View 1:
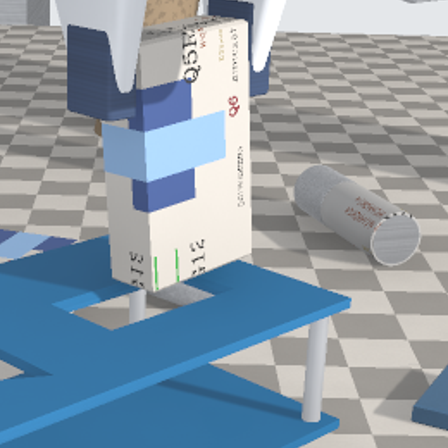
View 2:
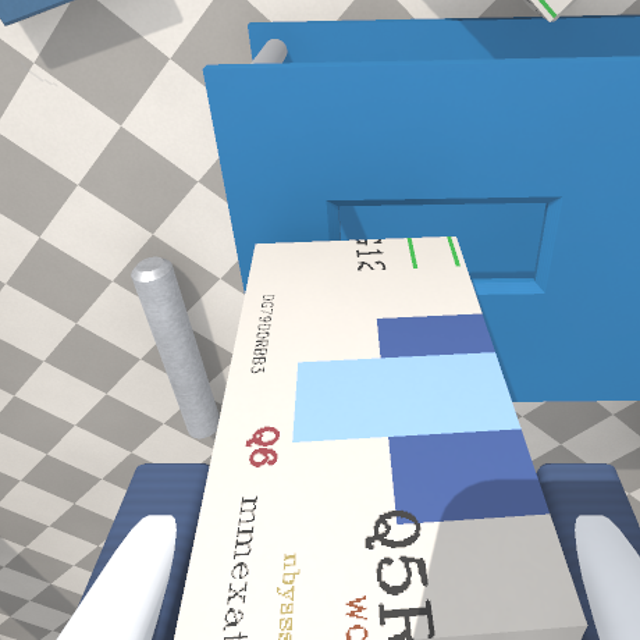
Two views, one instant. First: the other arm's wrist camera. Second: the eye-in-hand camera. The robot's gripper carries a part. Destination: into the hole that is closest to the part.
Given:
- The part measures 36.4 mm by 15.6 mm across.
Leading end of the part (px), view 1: (183, 267)
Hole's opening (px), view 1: (144, 296)
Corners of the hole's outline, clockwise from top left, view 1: (62, 304), (173, 270), (223, 288), (112, 325)
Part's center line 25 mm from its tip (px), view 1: (179, 176)
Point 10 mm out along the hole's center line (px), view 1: (145, 259)
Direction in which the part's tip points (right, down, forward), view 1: [0.05, 0.91, 0.42]
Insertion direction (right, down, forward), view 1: [-0.03, 0.91, 0.40]
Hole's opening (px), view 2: (441, 249)
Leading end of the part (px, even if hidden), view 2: (357, 270)
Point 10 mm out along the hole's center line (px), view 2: (447, 281)
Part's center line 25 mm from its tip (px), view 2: (363, 374)
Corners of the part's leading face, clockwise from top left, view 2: (261, 244), (450, 237), (444, 294), (269, 302)
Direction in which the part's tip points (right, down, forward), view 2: [-0.07, -0.55, 0.83]
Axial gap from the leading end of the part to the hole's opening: 3.4 mm
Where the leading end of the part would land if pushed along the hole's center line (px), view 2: (357, 260)
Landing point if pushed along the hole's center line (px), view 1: (183, 279)

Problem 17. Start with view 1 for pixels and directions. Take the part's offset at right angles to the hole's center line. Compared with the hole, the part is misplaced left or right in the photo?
Right

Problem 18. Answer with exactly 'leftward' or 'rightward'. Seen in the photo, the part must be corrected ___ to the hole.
leftward

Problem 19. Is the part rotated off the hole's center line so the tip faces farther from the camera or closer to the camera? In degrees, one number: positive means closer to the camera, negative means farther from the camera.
-1.1

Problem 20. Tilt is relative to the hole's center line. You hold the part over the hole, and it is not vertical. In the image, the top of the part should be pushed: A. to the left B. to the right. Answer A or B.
B

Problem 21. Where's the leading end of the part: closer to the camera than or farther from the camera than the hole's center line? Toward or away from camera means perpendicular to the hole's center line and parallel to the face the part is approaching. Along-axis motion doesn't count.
Farther

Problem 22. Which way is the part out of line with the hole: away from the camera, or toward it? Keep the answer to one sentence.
It is out of line away from the camera.

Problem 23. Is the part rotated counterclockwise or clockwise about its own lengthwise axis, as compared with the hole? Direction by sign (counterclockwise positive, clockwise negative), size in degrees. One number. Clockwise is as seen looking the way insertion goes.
-1.1

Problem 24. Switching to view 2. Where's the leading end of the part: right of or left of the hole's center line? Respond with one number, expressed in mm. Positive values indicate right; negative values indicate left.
-16.4

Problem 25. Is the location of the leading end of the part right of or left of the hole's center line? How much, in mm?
16.4 mm left

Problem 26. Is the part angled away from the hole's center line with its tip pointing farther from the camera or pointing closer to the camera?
Closer
